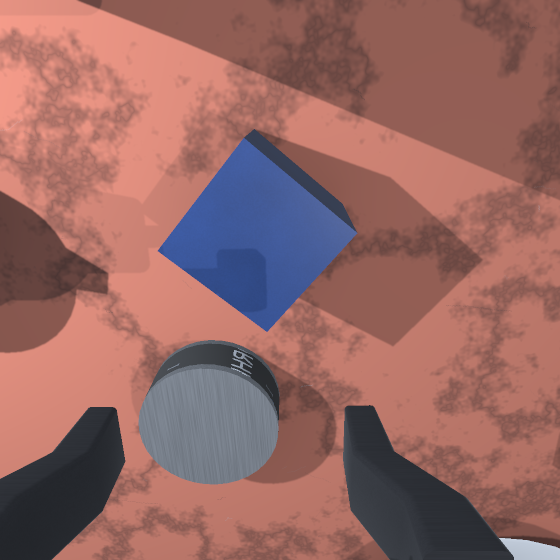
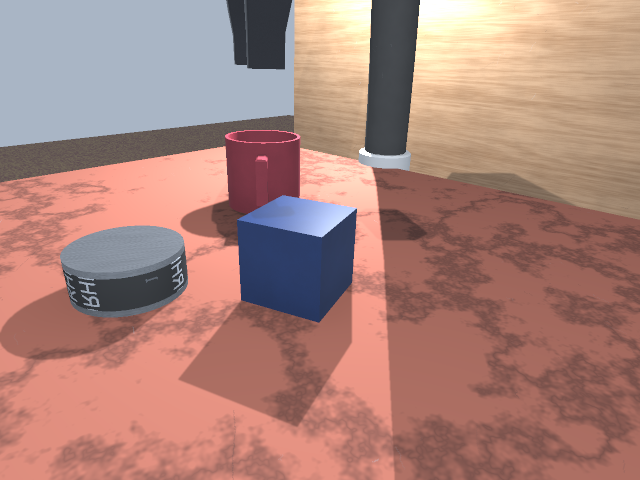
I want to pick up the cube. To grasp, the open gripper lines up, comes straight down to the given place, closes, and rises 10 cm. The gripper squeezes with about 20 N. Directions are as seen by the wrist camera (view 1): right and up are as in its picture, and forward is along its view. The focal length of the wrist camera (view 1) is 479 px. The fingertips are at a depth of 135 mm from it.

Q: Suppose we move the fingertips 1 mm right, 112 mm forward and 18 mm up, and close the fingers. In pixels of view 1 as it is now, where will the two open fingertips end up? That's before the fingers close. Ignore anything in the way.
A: (194, 330) and (316, 329)

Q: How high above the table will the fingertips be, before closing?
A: 52 mm

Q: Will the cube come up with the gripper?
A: No.
